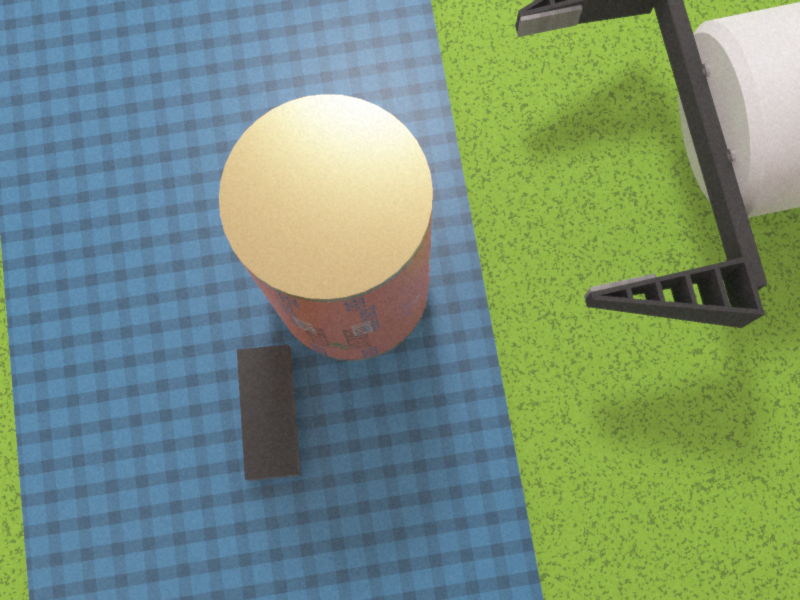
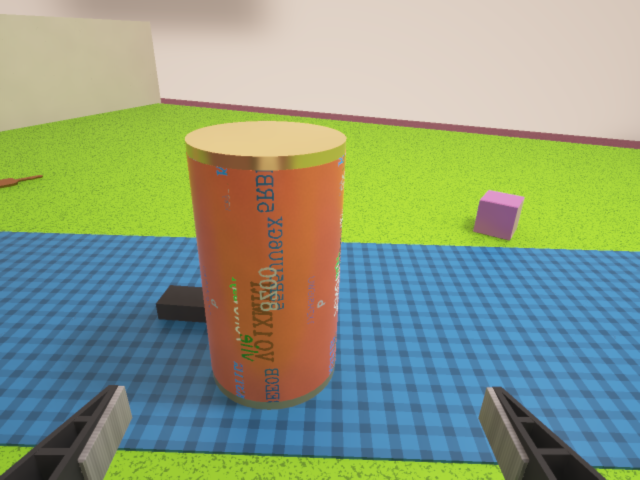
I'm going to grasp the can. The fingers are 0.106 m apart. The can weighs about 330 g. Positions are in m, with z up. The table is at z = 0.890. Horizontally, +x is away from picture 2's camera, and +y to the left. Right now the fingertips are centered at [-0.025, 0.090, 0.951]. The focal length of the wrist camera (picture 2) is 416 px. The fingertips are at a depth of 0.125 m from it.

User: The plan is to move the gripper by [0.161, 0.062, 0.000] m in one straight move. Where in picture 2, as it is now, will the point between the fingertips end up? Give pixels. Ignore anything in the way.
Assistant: [217, 203]

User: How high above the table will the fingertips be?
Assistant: 0.061 m

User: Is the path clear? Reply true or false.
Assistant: false

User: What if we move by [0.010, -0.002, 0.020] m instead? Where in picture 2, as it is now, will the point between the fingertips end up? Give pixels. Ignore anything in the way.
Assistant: [316, 325]

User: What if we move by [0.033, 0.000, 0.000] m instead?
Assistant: [309, 332]

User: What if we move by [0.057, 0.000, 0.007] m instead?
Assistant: [311, 281]
